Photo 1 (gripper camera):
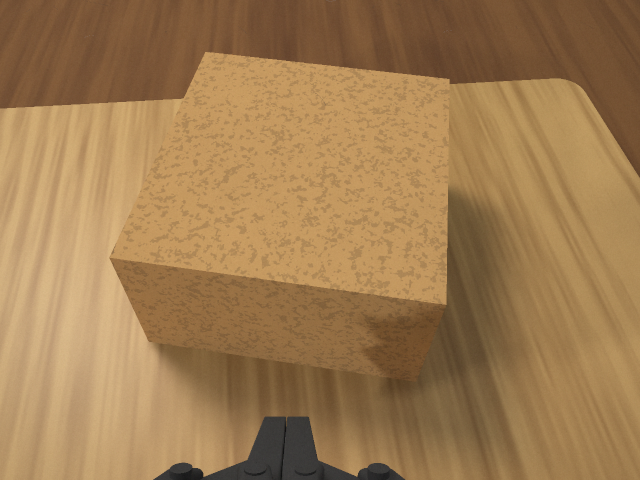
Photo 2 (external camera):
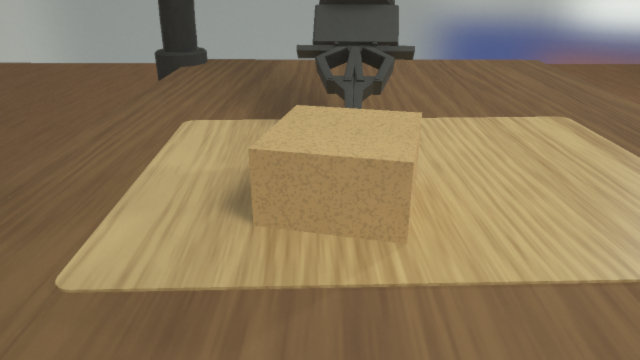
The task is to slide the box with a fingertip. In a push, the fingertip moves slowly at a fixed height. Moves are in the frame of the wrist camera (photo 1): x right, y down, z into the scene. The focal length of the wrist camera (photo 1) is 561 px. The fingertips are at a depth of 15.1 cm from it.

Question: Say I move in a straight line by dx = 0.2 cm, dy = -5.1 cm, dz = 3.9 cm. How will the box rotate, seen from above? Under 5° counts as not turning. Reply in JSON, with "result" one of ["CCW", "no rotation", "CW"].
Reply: {"result": "no rotation"}
